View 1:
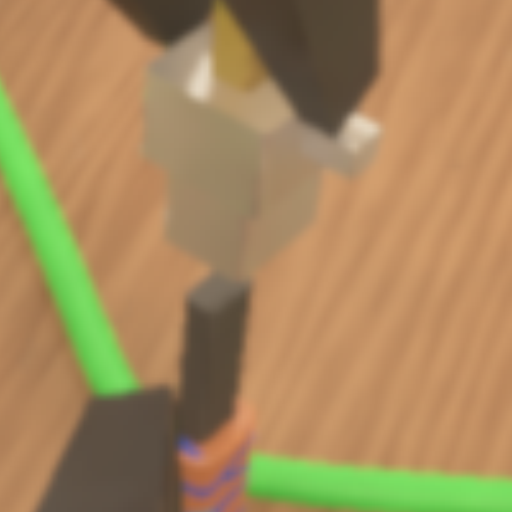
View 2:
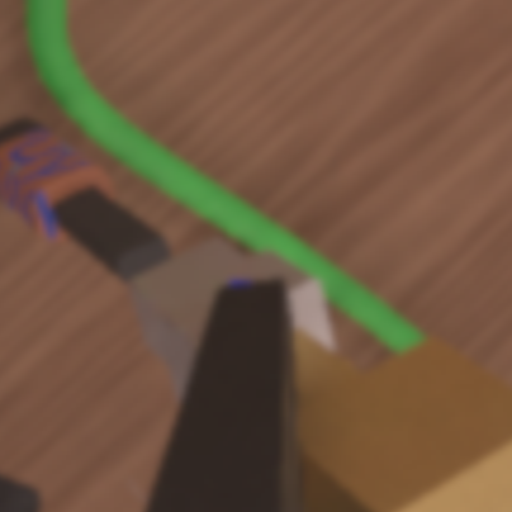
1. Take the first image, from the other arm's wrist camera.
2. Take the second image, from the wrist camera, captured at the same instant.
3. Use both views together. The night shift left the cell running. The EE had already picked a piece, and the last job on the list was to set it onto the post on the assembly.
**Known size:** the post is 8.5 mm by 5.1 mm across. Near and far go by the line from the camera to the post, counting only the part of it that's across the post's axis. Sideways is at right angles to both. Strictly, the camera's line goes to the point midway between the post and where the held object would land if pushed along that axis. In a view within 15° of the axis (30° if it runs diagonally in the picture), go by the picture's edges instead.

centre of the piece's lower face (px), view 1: x=239, y=230
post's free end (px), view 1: x=219, y=287
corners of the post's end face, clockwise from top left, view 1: x=181, y=295, x=225, y=260, x=257, y=279, x=214, y=315
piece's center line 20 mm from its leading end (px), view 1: x=256, y=89
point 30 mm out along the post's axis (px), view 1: x=240, y=83
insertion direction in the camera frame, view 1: [-0.04, 0.65, 0.76]
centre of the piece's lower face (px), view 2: x=182, y=291
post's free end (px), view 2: x=145, y=260
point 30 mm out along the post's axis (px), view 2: x=249, y=344
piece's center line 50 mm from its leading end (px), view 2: x=392, y=459
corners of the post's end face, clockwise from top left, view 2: x=115, y=258, x=165, y=234, x=173, y=262, x=124, y=287
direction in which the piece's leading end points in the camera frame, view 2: [-0.51, -0.34, 0.79]
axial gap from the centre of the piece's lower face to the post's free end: 9.5 mm
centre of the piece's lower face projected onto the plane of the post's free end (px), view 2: x=152, y=267
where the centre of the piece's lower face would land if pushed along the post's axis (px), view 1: x=233, y=290
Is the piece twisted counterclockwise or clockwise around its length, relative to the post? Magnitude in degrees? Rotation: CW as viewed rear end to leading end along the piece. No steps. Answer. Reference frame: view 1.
0°
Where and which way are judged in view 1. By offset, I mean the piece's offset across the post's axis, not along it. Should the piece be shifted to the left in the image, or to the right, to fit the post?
It should be shifted to the left.
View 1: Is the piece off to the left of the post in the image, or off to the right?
It's off to the right.
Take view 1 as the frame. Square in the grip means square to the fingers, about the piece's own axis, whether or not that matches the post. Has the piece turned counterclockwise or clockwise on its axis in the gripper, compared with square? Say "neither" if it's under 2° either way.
neither
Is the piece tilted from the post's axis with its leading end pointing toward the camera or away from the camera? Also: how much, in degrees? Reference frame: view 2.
0°
